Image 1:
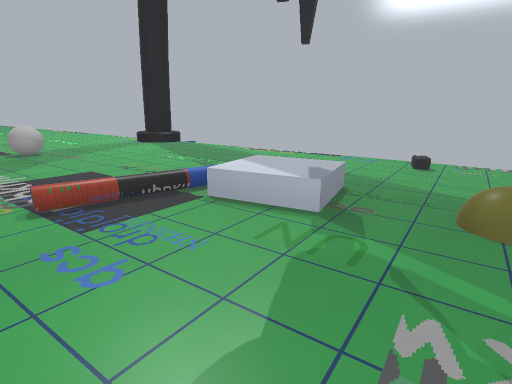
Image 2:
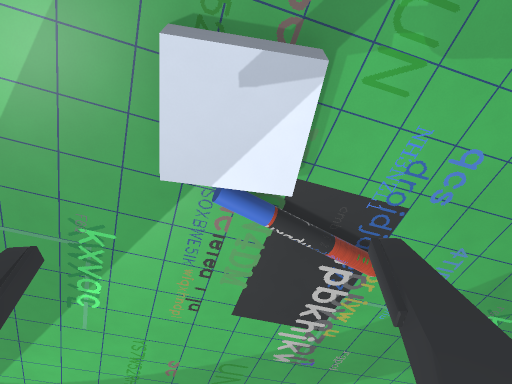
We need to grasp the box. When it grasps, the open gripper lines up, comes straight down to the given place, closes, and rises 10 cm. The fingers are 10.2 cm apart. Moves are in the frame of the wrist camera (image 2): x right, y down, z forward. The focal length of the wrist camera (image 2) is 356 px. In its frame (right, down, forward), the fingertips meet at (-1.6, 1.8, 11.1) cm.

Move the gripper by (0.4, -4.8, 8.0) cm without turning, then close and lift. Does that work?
No.

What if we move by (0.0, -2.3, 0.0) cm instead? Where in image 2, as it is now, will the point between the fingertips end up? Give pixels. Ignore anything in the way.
(204, 173)

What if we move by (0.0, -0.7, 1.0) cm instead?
(208, 222)
